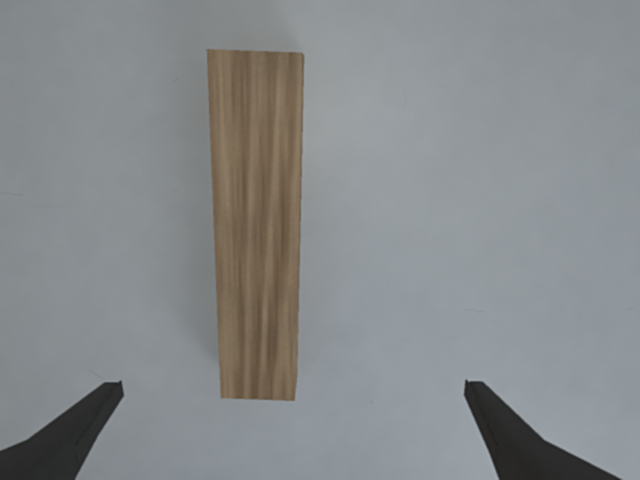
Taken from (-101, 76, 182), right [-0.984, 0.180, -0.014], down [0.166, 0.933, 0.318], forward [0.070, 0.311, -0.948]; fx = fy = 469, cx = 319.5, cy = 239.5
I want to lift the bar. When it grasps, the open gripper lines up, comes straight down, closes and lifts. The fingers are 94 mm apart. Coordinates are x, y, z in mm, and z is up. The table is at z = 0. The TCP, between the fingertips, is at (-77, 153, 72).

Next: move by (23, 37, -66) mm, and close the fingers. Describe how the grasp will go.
It's held firmly, and lifts cleanly.

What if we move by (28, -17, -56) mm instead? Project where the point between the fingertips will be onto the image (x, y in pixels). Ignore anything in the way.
(221, 271)
